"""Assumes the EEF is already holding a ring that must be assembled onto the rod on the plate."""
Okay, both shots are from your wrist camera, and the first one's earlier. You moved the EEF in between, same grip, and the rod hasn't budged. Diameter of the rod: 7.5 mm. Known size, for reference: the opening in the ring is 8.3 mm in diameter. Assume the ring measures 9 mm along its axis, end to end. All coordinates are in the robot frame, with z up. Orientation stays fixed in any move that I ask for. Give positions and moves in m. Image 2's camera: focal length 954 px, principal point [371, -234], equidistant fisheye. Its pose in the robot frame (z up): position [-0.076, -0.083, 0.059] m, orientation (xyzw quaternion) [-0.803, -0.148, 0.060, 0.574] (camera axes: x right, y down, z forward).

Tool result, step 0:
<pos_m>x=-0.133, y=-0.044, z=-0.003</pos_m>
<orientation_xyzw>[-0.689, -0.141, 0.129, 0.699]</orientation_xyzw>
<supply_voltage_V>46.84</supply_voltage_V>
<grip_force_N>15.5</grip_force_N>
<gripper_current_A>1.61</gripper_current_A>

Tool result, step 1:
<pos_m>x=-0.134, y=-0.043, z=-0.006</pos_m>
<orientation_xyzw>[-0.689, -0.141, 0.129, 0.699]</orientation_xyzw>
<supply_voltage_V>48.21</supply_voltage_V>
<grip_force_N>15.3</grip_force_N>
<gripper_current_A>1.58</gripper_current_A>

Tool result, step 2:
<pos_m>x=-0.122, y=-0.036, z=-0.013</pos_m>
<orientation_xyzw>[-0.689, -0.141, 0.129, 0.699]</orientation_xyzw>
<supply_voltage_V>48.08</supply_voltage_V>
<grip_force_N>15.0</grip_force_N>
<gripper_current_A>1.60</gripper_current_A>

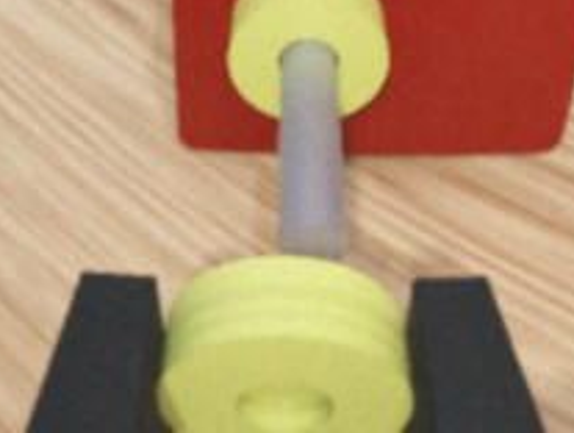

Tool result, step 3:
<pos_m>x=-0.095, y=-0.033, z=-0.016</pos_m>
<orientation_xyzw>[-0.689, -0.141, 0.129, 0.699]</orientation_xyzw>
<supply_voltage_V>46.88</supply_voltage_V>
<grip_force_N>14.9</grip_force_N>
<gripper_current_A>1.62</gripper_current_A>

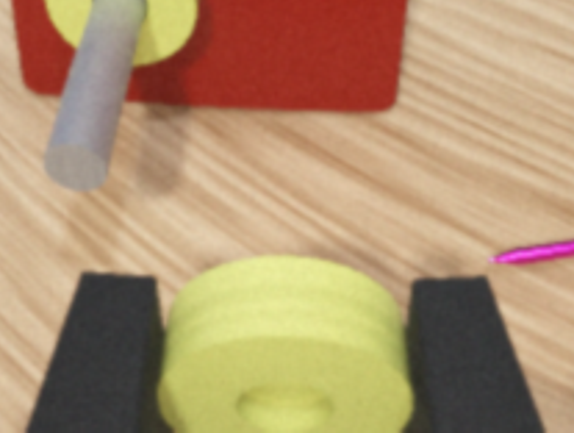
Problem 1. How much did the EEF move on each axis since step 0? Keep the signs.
x=0.038, y=0.011, z=-0.013
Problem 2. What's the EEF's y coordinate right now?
-0.033 m
